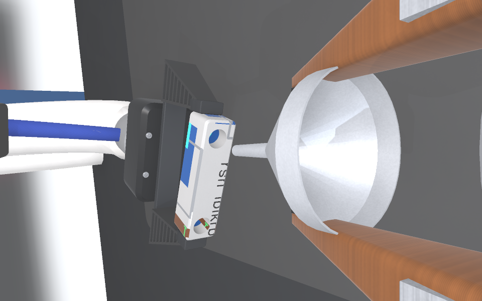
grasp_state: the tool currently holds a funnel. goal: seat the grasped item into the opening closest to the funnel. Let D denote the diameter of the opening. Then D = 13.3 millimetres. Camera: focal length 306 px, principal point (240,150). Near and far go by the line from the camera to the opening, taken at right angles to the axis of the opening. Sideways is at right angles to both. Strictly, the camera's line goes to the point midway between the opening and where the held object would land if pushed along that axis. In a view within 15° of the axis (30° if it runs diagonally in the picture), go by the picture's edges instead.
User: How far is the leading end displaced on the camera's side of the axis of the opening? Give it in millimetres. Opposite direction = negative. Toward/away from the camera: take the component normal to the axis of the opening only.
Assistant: +4.5

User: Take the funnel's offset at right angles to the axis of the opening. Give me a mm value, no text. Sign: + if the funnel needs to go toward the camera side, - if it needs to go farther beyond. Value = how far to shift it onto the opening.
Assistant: -4.5

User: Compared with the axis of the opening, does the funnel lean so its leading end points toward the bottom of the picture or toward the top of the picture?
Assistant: down

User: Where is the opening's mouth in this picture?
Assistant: (217,139)

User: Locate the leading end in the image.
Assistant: (236,150)

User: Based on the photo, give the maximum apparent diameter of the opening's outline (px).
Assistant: 20 px

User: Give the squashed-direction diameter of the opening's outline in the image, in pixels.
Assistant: 17 px

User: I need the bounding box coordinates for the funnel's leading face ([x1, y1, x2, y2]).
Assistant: [231, 145, 240, 155]

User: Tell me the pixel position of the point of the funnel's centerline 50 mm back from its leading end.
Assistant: (301,150)

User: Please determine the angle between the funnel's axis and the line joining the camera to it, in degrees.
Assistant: 35 degrees

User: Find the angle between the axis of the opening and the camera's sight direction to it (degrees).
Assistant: 34 degrees

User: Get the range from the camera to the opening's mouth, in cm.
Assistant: 20.1 cm

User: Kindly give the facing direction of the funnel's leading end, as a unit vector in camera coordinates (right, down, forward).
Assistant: [-0.58, 0.00, 0.81]

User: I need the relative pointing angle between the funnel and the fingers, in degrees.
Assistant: 9 degrees

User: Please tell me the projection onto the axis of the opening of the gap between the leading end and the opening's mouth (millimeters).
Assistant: 28.7 mm

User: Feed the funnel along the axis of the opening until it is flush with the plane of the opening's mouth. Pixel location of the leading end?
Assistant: (213,135)
